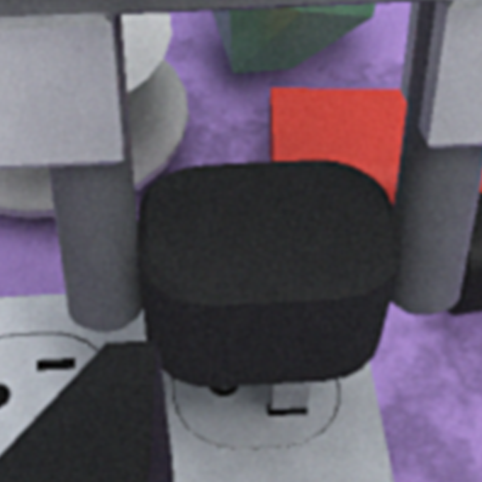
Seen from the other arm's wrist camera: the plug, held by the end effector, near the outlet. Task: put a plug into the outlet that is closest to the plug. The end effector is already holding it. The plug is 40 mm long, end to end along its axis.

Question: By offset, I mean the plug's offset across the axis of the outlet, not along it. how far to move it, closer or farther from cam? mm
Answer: farther, 1.8 mm
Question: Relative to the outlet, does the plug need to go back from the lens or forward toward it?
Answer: Back from the lens, 1.8 mm.
